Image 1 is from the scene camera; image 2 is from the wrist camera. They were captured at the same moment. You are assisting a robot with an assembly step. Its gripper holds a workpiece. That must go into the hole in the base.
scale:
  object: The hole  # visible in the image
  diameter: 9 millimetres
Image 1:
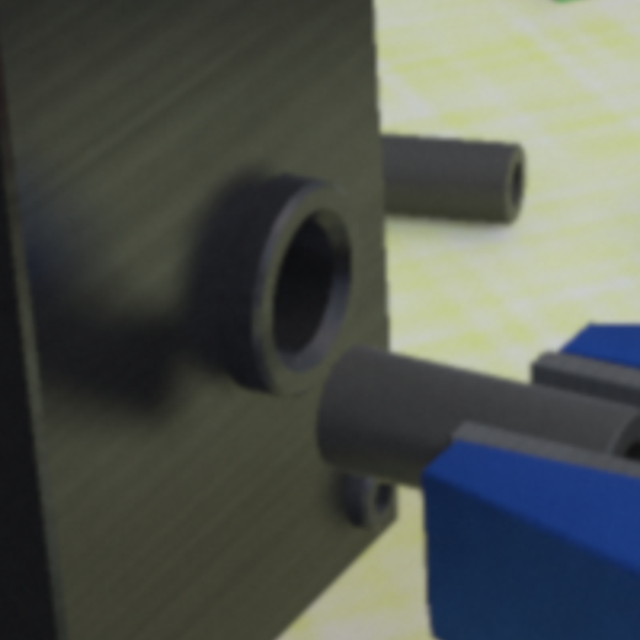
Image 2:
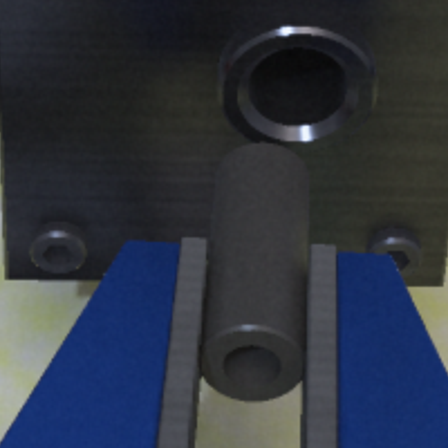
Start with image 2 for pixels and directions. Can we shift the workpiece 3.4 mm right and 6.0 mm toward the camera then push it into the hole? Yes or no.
No. Swing the workpiece's rear end 3 degrees right, pivoting on its leading end. Then make that move, and slide it straight in.
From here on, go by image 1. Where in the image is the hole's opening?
(312, 290)
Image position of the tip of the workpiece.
(349, 407)
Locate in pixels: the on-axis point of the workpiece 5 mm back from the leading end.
(416, 423)
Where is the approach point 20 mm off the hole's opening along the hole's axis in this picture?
(596, 346)
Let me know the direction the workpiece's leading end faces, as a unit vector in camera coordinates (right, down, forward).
[-0.83, -0.24, 0.51]
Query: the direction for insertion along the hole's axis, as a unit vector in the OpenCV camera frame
[-0.85, -0.22, 0.47]
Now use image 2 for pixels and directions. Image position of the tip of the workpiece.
(262, 179)
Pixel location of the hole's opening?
(298, 94)
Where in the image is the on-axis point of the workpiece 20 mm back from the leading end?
(252, 364)
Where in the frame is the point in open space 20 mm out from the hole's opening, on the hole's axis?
(306, 266)
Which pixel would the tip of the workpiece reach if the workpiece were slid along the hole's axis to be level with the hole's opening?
(262, 148)
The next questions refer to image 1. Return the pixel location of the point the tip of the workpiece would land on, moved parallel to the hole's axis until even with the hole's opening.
(296, 396)
